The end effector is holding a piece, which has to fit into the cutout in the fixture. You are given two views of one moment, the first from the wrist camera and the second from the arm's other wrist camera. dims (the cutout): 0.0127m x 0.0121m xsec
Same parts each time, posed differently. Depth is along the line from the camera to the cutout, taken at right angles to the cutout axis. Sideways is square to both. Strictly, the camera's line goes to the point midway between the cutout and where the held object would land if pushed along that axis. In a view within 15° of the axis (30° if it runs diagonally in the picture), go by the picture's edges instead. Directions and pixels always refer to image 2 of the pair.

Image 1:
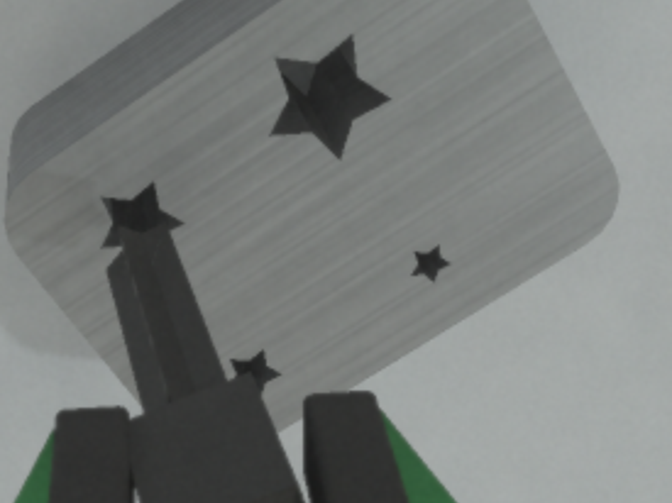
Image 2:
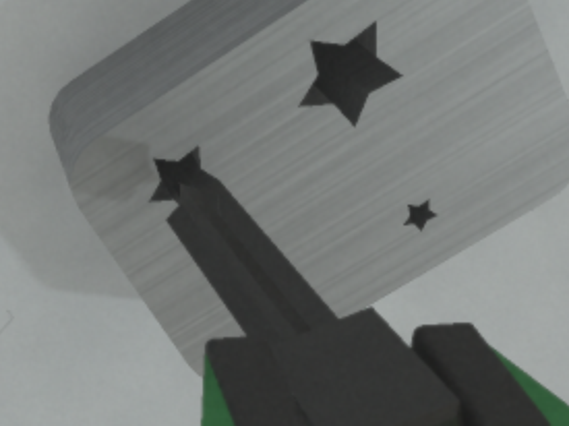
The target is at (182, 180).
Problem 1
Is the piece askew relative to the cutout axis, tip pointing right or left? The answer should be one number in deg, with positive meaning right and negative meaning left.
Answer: -4
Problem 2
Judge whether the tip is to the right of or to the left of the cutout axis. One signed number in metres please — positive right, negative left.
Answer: 0.000
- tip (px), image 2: (197, 207)
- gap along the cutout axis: 0.011 m

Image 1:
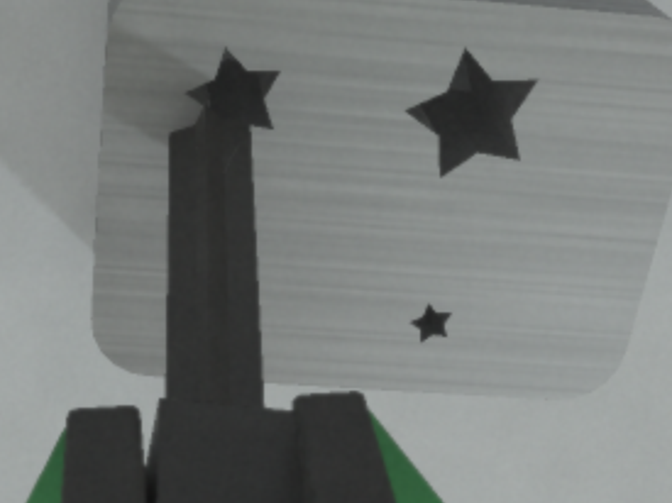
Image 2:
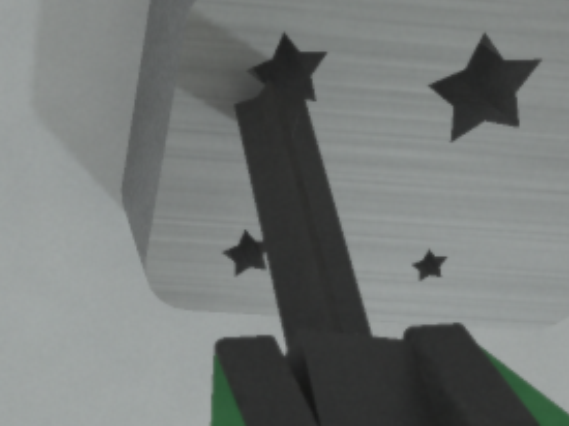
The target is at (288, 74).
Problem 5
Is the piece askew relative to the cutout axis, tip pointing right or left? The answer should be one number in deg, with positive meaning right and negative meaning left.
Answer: 2
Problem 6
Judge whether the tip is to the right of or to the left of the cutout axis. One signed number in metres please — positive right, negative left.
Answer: -0.003
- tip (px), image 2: (268, 108)
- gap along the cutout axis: 0.003 m

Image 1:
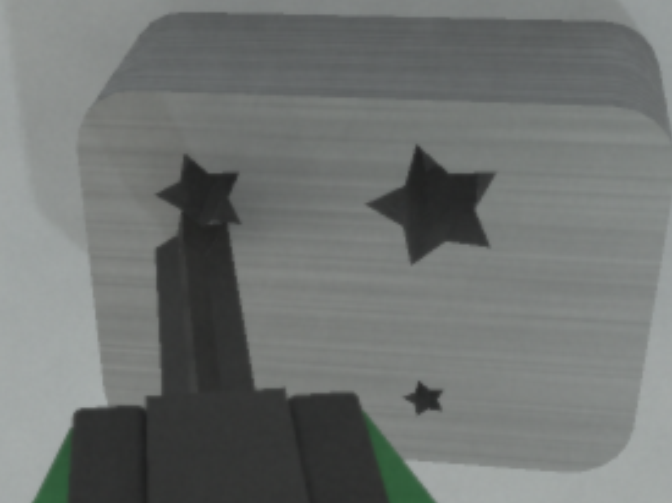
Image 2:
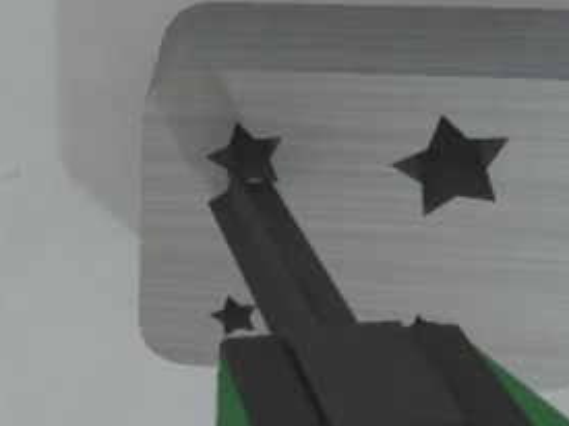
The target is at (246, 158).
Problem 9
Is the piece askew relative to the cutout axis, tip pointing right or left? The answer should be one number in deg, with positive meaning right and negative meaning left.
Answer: -14
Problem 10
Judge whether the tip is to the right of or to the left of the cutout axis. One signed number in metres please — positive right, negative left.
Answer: 0.000
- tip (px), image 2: (241, 200)
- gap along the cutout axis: 0.004 m

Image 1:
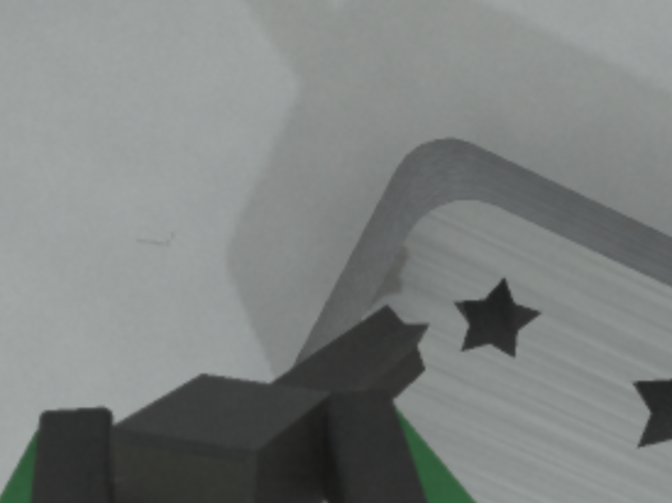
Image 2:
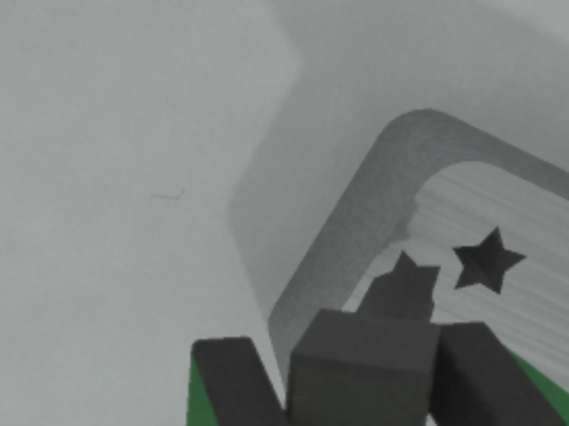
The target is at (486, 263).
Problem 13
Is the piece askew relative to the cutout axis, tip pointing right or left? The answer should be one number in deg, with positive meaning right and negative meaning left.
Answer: 19
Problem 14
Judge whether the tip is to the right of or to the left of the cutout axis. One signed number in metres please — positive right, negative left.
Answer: -0.014
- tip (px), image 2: (409, 282)
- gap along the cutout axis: 0.007 m

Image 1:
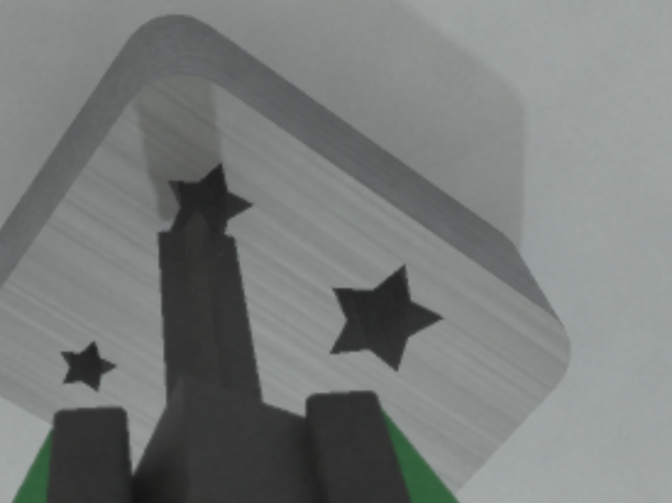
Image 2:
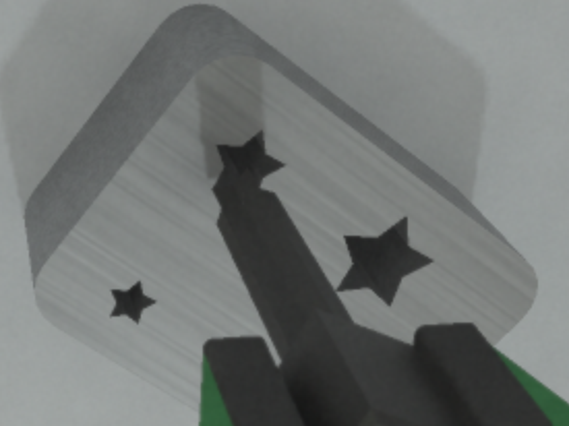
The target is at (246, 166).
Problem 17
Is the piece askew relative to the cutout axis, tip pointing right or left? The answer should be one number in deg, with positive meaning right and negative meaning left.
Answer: 0
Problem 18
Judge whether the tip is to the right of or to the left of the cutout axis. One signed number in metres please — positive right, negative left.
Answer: -0.003
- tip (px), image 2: (241, 200)
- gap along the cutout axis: 0.006 m

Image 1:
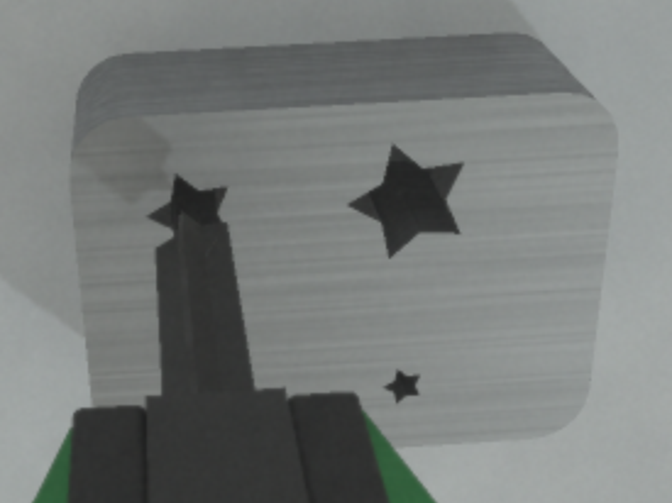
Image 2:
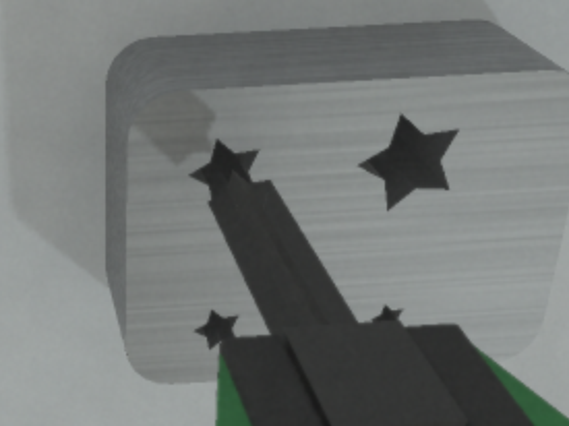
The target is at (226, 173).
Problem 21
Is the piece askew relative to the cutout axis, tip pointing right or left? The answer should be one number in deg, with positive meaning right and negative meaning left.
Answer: 0
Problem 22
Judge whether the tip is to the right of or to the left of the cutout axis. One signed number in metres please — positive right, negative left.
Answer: 0.000
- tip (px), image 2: (241, 200)
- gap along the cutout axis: 0.011 m
